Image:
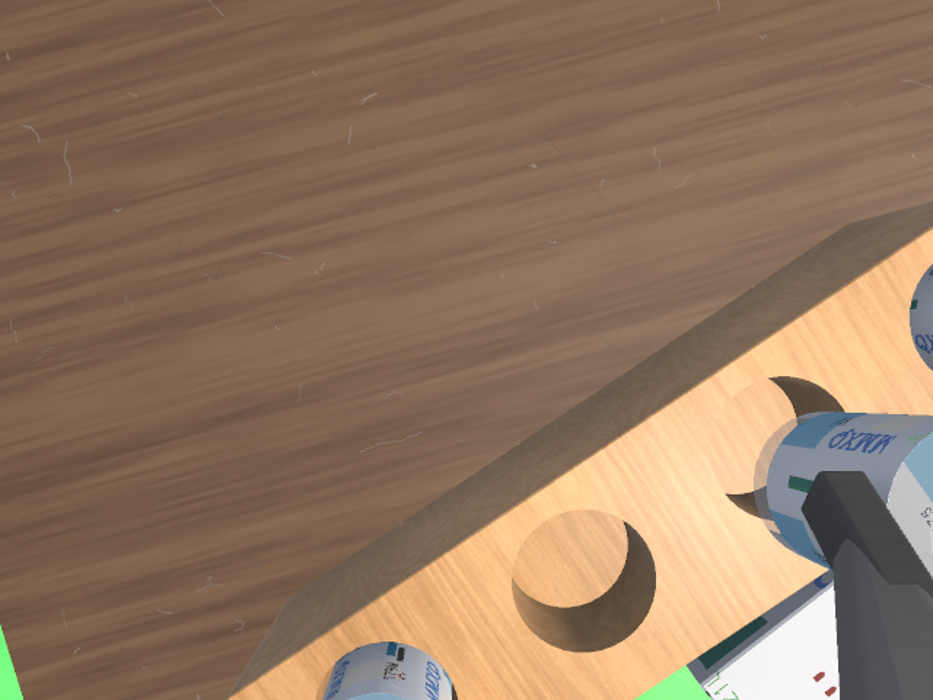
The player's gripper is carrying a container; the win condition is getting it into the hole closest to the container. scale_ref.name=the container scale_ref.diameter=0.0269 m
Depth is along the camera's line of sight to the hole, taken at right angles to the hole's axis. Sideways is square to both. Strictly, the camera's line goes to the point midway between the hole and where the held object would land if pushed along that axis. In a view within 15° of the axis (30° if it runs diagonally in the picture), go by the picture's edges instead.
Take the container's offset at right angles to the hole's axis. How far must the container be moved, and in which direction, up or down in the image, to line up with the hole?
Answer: 4 mm up

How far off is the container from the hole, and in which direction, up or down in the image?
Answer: 4 mm down

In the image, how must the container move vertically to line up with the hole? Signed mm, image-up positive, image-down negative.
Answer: +4 mm

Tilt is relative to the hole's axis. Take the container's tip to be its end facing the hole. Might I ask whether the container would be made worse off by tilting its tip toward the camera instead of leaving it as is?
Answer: No

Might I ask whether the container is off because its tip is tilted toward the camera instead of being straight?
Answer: No

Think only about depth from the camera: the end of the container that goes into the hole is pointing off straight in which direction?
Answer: Away from the camera

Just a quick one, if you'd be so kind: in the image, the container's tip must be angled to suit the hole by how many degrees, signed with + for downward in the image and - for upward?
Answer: -6°
